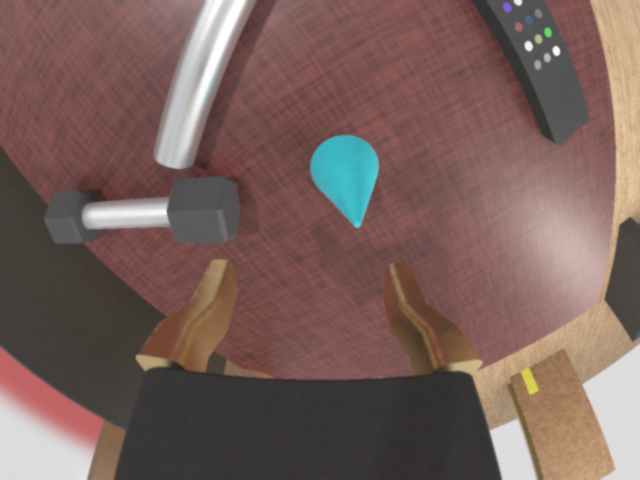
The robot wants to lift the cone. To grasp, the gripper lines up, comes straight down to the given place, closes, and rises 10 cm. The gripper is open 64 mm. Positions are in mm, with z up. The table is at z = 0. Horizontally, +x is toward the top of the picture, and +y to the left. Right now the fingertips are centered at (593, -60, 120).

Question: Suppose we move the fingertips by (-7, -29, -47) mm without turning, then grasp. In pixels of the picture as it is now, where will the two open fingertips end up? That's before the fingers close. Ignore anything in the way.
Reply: (306, 227) and (416, 230)

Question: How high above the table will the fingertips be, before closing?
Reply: 73 mm

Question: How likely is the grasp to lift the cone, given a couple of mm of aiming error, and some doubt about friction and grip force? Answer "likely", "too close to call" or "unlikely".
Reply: too close to call

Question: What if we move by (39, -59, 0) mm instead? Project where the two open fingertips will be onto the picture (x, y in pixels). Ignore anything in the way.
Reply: (386, 193) and (528, 204)

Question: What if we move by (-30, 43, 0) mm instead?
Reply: (171, 316) and (289, 324)

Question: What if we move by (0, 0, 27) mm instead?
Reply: (221, 328) and (397, 331)

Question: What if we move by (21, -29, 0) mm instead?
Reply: (301, 236) and (459, 239)
